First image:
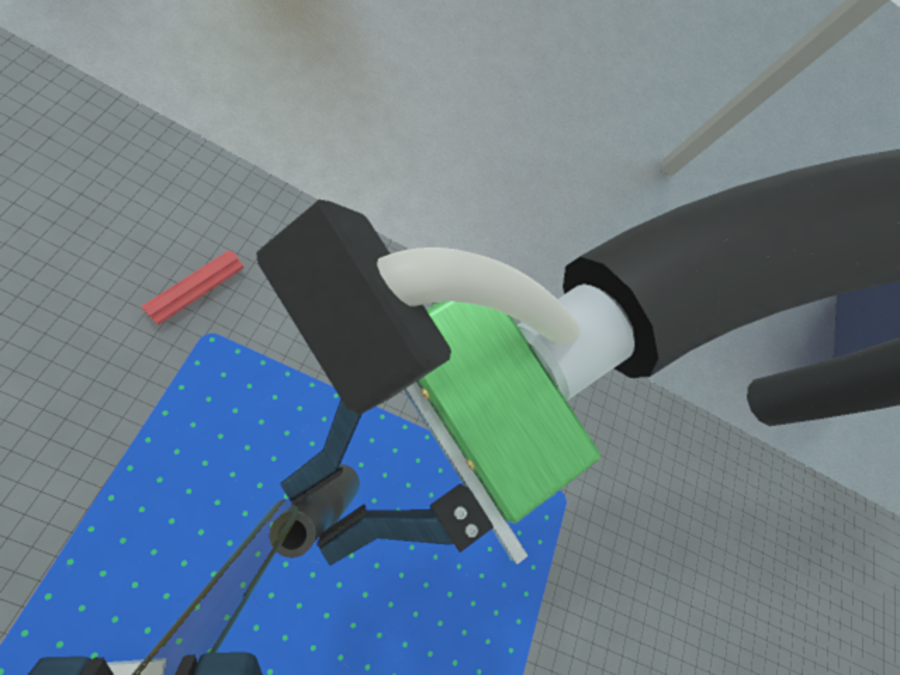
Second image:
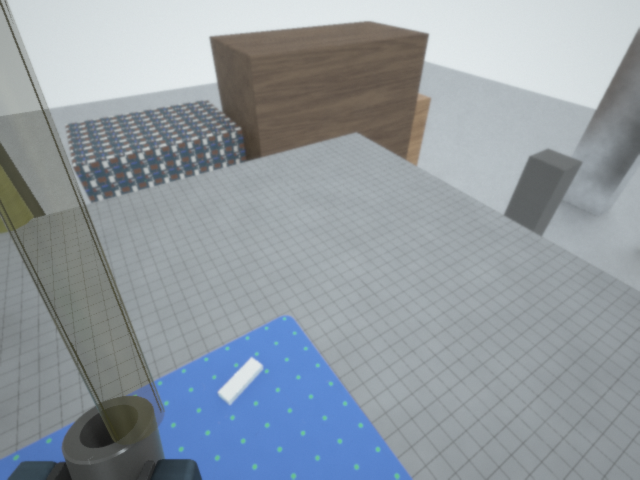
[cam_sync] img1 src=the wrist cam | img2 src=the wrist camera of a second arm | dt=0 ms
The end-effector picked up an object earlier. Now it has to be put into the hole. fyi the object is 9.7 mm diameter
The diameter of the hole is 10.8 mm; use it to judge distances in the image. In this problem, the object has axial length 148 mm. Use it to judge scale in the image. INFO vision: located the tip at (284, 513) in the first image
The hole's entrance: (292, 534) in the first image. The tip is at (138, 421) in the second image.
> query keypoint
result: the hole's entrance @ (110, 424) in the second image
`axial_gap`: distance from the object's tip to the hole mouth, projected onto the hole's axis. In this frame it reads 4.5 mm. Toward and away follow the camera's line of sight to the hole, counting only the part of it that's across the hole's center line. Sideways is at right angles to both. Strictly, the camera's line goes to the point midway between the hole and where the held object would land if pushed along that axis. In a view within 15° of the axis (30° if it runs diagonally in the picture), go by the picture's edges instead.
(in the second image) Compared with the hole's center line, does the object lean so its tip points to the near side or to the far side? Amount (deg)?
1° to the far side
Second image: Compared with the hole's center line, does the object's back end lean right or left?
left
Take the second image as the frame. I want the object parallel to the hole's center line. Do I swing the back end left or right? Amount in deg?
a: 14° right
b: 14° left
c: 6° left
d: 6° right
d
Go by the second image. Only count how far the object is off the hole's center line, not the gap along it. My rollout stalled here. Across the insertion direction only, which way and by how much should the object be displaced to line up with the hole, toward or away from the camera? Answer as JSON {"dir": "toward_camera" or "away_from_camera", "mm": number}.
{"dir": "away_from_camera", "mm": 8}
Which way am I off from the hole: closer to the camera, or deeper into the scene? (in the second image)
Closer to the camera.
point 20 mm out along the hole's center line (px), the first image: (274, 553)
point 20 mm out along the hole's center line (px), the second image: (87, 346)
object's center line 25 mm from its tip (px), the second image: (93, 319)
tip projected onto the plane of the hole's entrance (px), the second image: (142, 437)
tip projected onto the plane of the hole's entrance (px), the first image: (287, 510)
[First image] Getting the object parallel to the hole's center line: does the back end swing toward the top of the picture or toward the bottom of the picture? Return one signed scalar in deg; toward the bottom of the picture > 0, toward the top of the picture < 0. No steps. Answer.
-1
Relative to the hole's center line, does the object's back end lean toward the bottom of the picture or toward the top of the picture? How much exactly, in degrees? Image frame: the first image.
1° down
